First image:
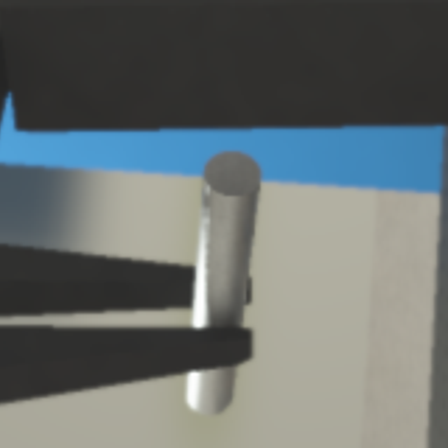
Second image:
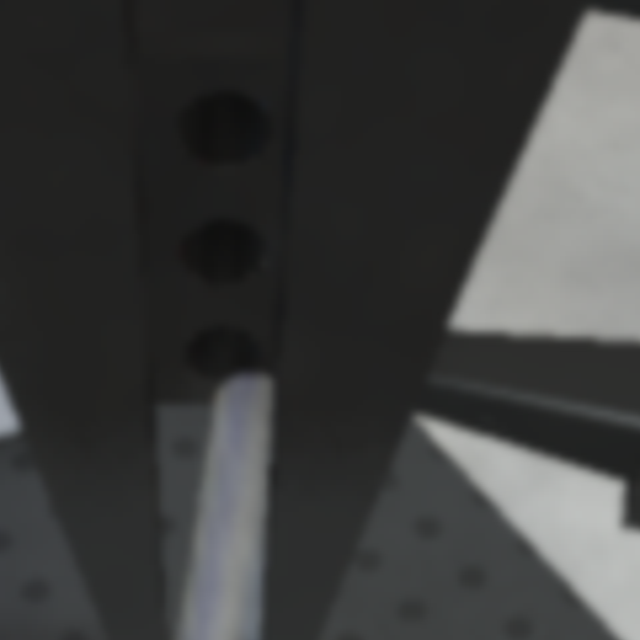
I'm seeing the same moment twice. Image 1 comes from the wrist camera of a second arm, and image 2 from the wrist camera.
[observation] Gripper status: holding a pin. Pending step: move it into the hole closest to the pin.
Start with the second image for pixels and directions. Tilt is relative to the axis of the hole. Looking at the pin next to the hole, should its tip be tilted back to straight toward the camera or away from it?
Its tip should be tilted back toward the camera.
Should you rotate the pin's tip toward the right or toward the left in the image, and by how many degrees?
Toward the left, 7°
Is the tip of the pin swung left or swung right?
It's swung right.
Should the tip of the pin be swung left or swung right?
It should be swung left.
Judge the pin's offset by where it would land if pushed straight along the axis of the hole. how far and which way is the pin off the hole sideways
3 mm right
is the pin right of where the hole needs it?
yes
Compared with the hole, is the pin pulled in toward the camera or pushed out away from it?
Pulled in
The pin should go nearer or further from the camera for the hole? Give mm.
Further, 2 mm.
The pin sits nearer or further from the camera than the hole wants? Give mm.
Nearer, 2 mm.
